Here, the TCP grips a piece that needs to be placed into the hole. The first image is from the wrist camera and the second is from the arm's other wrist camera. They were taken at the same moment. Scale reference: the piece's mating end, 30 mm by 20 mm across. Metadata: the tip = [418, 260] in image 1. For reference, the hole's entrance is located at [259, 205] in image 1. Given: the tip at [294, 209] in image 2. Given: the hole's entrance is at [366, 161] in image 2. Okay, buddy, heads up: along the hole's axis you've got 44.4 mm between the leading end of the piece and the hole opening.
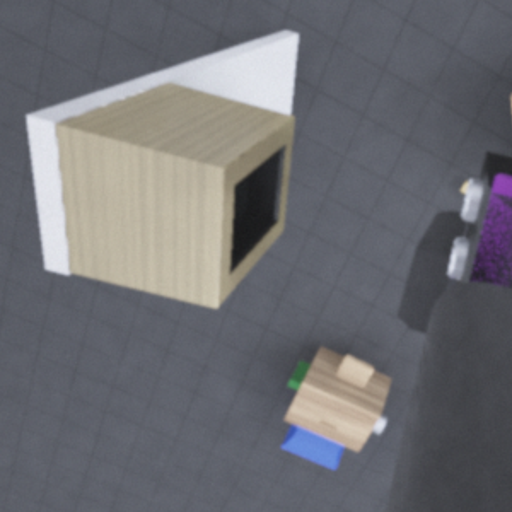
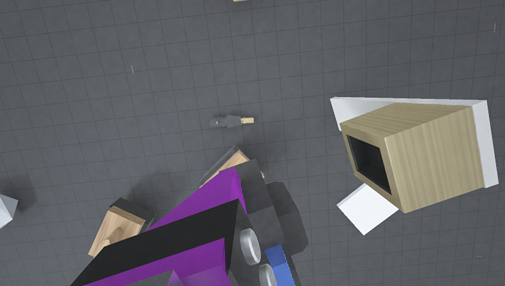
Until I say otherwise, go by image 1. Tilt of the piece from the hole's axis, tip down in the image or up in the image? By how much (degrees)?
3.8° up
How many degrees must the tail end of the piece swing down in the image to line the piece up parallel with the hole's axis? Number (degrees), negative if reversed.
-3.8
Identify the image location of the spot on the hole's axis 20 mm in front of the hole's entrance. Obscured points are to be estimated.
[334, 225]
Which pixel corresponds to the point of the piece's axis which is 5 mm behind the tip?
[437, 267]
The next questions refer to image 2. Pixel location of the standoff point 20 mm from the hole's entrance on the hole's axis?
[329, 173]
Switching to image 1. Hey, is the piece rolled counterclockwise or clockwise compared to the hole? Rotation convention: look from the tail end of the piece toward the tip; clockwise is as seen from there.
clockwise
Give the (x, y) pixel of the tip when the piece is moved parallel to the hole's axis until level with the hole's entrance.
[236, 213]
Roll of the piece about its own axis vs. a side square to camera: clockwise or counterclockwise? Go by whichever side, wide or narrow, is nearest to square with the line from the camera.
counterclockwise
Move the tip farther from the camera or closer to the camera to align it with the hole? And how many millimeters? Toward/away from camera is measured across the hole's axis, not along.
15.1 mm farther
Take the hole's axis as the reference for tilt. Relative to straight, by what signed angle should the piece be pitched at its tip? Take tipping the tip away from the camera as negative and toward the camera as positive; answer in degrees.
+2.9°
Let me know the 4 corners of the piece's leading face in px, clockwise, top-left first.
[437, 212], [420, 271], [397, 315], [415, 247]
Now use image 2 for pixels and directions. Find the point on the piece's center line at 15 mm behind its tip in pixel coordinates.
[265, 220]
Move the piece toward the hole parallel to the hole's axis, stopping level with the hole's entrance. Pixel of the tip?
[384, 178]
